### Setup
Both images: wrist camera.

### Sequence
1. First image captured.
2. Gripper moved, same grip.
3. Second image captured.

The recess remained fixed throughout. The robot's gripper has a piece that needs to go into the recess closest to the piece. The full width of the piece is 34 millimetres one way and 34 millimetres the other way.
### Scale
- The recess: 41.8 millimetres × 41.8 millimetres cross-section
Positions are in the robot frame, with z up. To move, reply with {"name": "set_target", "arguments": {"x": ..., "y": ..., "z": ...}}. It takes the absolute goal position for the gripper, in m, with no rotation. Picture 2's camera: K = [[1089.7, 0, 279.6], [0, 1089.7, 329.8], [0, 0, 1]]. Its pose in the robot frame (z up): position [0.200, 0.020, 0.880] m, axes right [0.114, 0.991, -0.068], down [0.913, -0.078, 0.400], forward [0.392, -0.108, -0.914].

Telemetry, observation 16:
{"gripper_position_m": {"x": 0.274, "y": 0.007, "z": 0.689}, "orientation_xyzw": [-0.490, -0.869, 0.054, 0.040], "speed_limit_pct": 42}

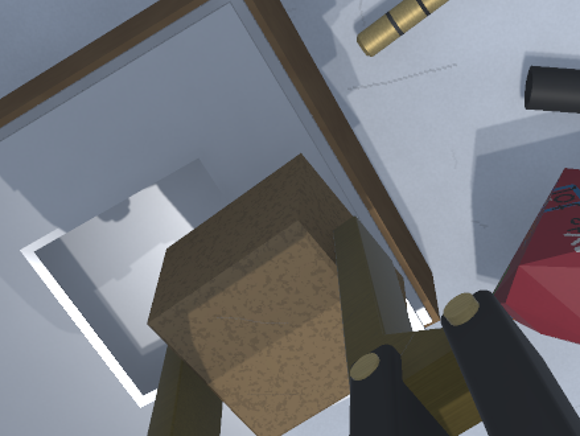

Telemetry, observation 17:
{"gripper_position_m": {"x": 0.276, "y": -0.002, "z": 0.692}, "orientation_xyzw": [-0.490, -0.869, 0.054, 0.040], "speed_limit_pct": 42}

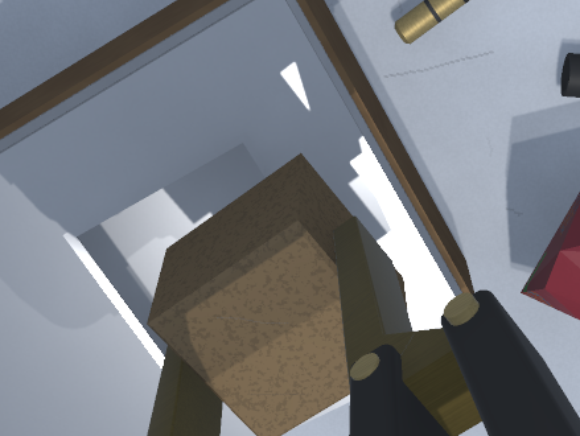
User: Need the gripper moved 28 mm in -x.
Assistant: {"name": "set_target", "arguments": {"x": 0.248, "y": -0.002, "z": 0.692}}
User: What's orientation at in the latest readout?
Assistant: [-0.490, -0.869, 0.054, 0.040]
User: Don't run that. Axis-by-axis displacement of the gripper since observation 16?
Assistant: {"x": 0.002, "y": -0.009, "z": 0.003}
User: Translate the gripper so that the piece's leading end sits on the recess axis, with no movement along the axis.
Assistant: {"name": "set_target", "arguments": {"x": 0.282, "y": -0.019, "z": 0.692}}
